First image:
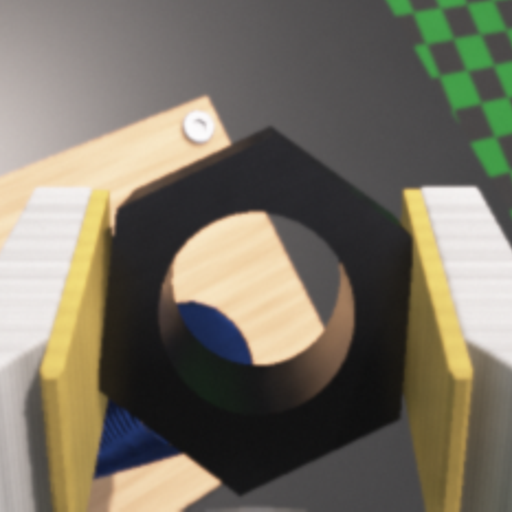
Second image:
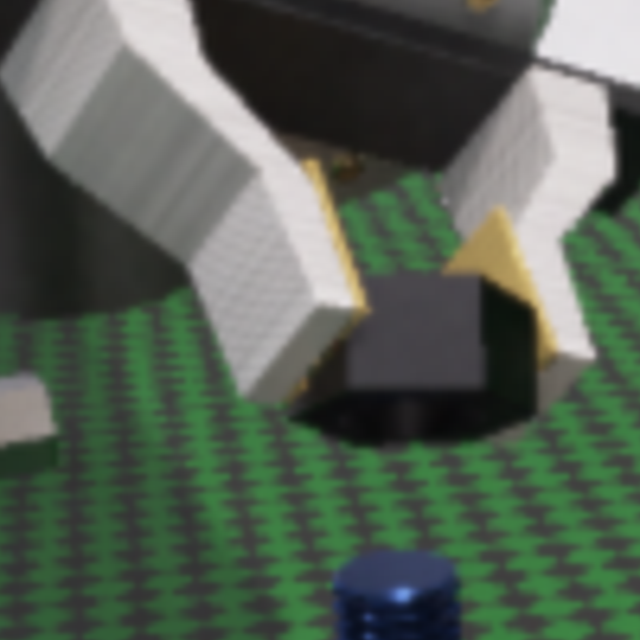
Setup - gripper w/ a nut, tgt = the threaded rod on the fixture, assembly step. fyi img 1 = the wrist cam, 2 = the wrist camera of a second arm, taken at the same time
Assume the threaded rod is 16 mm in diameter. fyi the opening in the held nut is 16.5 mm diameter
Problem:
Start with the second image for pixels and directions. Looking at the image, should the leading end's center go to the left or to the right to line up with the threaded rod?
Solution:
left
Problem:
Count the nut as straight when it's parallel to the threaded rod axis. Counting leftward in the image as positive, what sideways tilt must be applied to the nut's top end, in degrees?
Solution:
3°
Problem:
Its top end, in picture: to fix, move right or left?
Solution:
left
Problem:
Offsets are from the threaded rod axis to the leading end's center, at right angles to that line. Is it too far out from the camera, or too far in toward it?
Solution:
Too far in toward the camera, 5 mm.
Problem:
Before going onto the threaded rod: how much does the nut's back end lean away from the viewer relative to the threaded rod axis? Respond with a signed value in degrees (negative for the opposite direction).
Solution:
33
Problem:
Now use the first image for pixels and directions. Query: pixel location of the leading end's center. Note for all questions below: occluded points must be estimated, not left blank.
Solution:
(256, 277)
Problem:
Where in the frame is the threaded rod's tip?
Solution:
(193, 372)
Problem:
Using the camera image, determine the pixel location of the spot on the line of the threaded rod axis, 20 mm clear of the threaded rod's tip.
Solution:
(258, 340)
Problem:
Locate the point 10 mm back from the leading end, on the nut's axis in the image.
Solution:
(256, 302)
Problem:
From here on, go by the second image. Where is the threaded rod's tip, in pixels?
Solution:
(394, 570)
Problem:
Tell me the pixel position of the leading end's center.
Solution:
(412, 419)
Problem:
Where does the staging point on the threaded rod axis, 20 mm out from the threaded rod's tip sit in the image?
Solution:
(383, 414)
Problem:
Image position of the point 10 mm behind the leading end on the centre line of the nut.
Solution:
(411, 336)
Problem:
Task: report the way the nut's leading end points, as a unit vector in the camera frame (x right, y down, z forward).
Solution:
[0.02, 0.99, -0.16]
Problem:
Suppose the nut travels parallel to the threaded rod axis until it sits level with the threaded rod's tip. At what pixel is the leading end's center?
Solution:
(424, 582)
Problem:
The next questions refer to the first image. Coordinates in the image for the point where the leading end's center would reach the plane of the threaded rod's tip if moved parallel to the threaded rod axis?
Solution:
(190, 318)
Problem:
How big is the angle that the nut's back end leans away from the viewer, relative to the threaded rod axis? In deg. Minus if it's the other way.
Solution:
-31
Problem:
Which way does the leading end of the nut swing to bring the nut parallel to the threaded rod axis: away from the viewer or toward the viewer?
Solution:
toward
